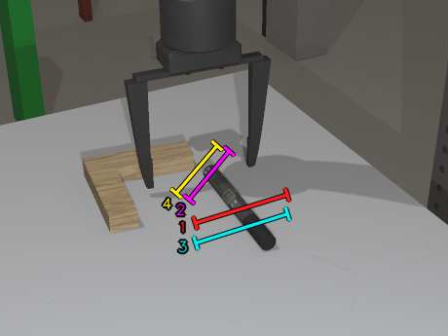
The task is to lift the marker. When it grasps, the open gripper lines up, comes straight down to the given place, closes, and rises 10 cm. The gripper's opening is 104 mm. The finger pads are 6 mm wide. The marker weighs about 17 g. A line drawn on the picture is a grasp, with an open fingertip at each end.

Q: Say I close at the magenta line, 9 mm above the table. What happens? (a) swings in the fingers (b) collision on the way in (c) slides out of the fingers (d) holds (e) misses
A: c
